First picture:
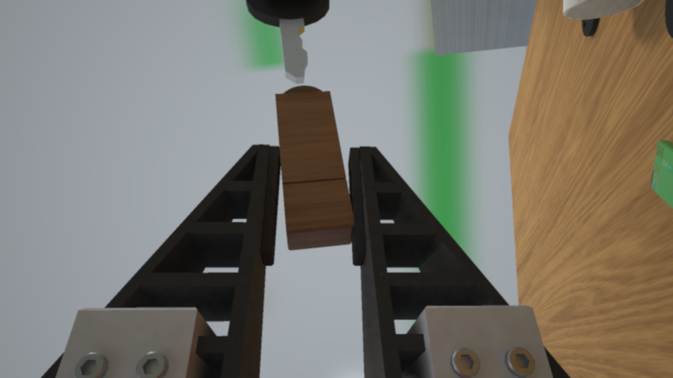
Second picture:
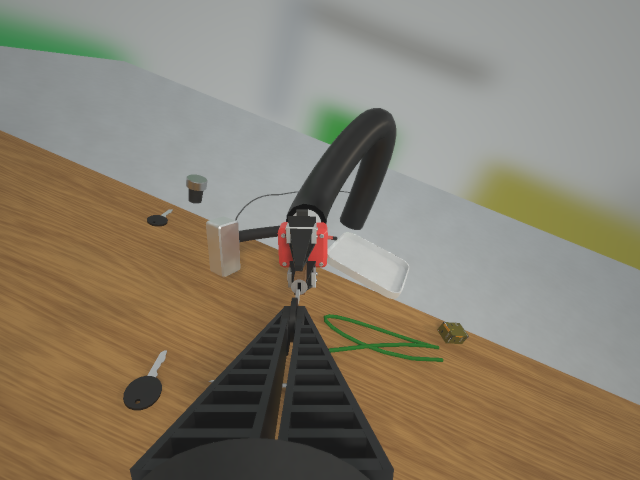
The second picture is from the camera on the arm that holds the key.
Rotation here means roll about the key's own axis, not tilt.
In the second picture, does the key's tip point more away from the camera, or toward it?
away
